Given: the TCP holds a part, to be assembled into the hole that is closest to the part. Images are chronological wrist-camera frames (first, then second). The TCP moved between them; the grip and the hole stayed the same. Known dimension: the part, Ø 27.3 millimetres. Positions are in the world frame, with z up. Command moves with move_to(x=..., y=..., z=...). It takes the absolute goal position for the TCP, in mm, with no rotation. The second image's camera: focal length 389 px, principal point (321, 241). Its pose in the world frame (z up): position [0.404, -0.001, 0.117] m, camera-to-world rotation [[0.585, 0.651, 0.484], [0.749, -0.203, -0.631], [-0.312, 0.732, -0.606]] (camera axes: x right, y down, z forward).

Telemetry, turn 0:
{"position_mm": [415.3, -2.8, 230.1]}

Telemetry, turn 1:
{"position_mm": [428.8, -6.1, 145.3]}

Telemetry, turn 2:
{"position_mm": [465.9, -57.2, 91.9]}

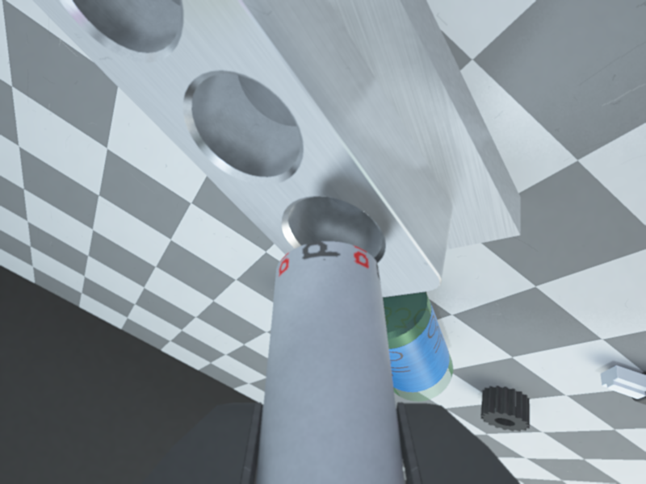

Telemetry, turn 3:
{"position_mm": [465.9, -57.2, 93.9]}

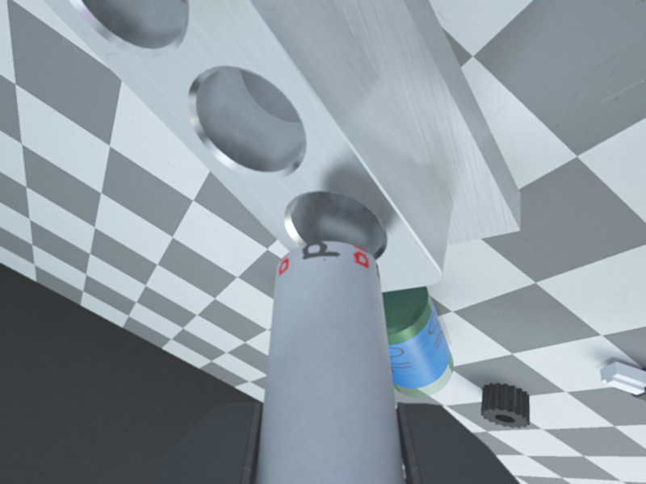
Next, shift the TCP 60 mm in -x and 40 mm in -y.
move_to(x=405.9, y=-97.2, z=93.9)
